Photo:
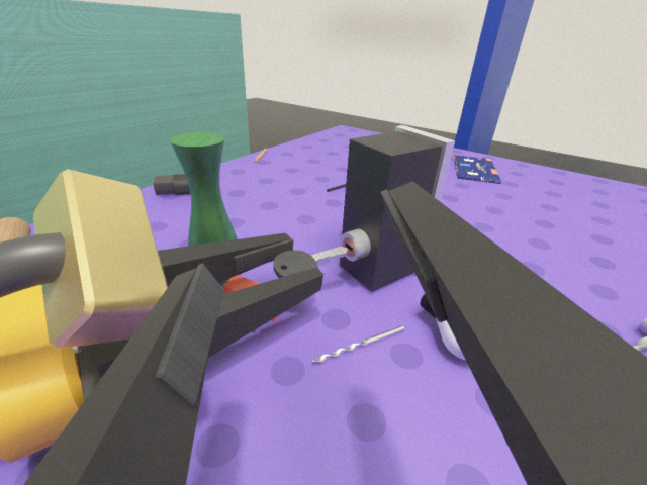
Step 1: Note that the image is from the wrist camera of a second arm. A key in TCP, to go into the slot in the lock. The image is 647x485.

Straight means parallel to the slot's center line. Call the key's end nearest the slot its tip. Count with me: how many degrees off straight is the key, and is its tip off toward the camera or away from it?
2.6 degrees, toward the camera.

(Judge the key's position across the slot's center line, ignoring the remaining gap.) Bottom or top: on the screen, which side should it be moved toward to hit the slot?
top

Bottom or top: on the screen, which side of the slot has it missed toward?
bottom

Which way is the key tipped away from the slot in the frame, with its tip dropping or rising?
dropping

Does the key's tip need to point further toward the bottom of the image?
No
